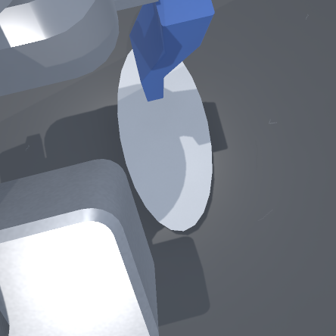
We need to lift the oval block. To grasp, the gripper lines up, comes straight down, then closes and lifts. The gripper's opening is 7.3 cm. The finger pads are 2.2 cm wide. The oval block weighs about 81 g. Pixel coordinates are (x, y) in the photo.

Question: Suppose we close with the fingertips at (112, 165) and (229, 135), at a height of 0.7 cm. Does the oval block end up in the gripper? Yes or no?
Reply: Yes
